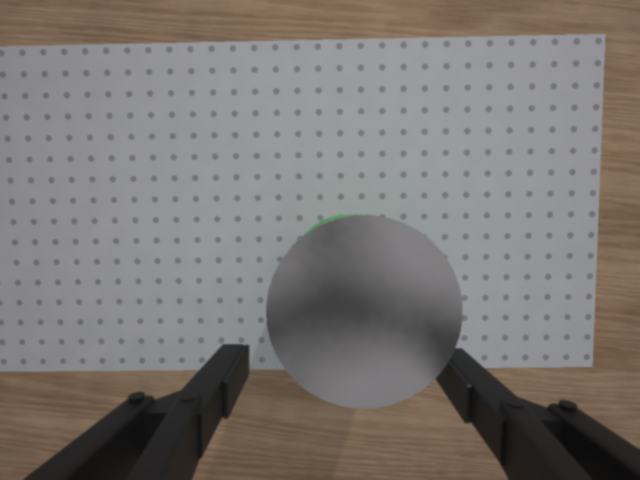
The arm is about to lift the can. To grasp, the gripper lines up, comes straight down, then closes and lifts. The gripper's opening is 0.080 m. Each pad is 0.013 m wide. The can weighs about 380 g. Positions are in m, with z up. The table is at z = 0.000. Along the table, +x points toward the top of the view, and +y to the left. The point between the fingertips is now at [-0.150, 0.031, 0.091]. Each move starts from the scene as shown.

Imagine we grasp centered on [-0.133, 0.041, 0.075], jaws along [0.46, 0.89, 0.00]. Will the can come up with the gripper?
No

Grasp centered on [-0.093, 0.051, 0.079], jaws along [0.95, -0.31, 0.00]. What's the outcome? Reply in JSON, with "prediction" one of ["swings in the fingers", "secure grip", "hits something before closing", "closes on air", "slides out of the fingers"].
{"prediction": "hits something before closing"}

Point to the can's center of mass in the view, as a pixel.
[353, 285]
